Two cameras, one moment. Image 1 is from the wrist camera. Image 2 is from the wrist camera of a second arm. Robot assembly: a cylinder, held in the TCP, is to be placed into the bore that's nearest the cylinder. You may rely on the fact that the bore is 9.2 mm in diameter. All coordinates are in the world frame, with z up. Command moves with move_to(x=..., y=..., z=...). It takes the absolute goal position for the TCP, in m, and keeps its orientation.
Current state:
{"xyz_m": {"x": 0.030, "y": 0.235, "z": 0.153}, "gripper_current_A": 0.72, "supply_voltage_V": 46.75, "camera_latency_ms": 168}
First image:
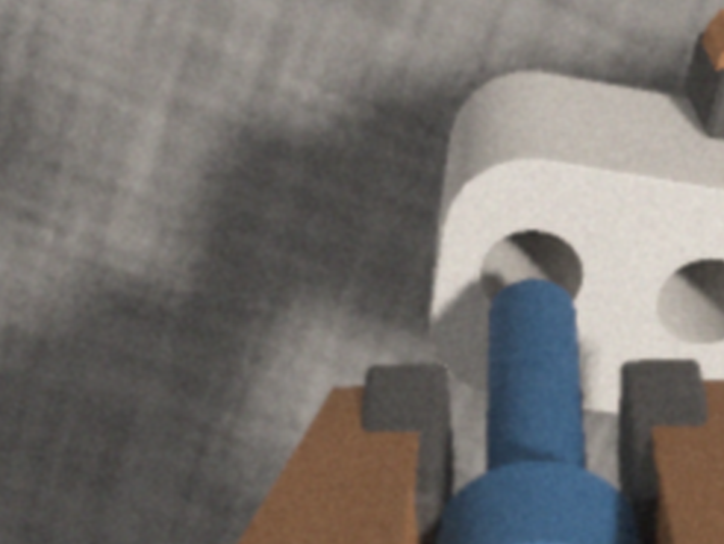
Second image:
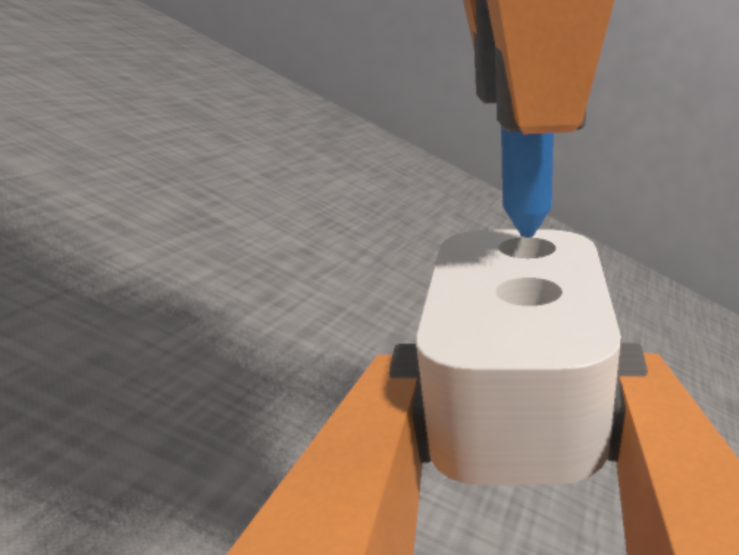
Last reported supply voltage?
46.75 V
